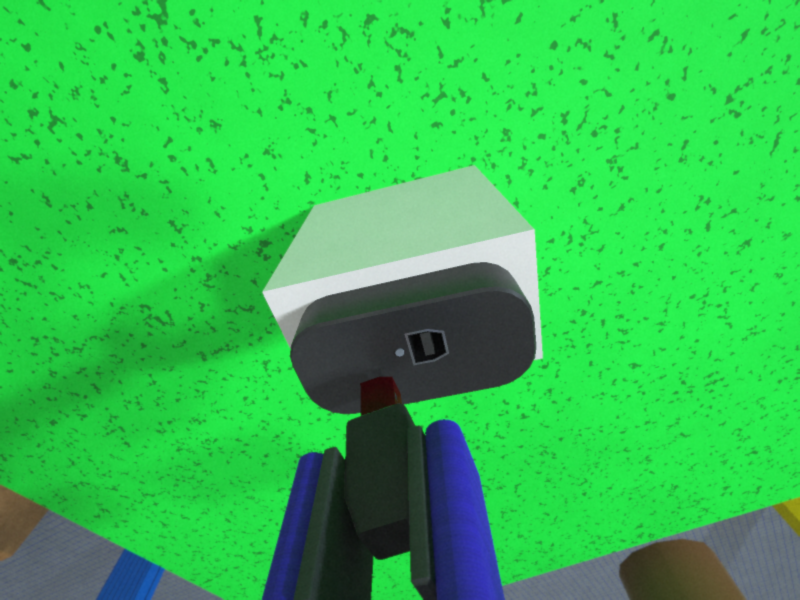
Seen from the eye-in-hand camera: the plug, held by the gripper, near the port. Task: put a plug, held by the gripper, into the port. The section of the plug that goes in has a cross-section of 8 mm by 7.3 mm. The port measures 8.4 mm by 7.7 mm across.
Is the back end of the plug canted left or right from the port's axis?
right

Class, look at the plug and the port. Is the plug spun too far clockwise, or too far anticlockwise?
anticlockwise

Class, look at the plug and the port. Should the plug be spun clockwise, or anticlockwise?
clockwise

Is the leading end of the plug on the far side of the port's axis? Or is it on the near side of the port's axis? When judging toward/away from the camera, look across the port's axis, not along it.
far side

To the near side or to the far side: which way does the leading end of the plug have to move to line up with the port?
near side

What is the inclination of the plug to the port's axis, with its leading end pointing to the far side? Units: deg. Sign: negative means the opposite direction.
1

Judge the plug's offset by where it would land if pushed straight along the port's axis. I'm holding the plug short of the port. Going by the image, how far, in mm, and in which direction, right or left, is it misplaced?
11.1 mm, left
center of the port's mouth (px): (427, 346)
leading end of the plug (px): (381, 389)
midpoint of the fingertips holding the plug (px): (390, 469)
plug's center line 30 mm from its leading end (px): (391, 517)
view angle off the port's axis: 38 degrees
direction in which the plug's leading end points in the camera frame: [-0.10, -0.49, 0.87]
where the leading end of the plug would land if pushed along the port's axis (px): (382, 376)
